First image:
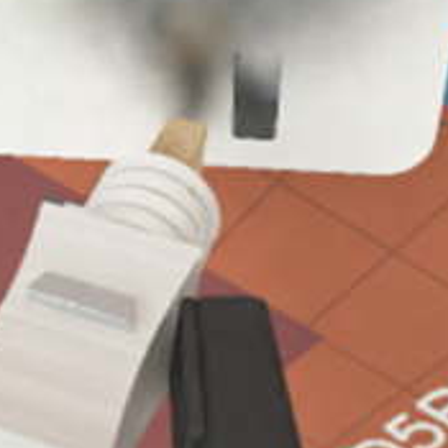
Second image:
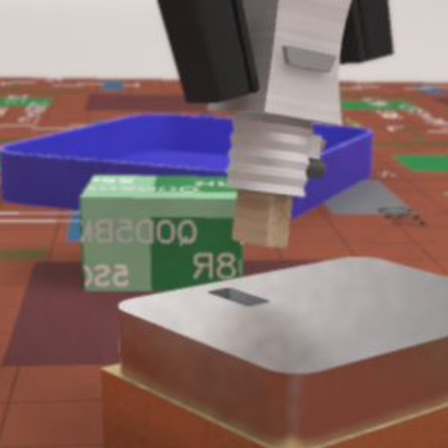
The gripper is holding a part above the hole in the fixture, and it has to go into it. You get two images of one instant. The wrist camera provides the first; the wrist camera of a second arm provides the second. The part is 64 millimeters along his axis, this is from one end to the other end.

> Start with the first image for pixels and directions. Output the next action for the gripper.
Swing the part's tail end 11° to the right and 5° toward the viewer, pivoting on its leading end. Turn it 7° anticlockwise, as seen from its tail end. Move the part 10 mm to the right and 6 mm toward the viewer. Then guide it straight in.
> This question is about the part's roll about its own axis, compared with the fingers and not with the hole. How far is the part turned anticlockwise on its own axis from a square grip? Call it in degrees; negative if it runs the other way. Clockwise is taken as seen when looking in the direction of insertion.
0
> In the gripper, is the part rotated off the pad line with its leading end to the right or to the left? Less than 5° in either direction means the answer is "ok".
Right
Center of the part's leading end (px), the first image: (183, 157)
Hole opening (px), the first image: (256, 97)
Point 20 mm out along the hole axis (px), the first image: (247, 170)
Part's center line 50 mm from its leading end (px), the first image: (60, 401)
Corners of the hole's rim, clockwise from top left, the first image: (234, 50), (282, 52), (276, 141), (231, 138)
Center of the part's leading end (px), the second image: (258, 243)
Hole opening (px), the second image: (238, 296)
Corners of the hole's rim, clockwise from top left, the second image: (205, 291), (229, 287), (272, 301), (248, 306)
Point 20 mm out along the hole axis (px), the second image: (238, 212)
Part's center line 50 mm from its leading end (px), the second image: (283, 29)
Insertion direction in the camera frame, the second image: [-0.02, 0.94, 0.34]
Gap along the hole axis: 10 mm
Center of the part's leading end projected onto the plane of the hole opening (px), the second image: (258, 285)
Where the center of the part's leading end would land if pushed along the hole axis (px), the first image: (190, 121)
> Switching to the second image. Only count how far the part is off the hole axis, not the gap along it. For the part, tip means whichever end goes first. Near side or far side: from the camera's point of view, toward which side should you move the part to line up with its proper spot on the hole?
Near side
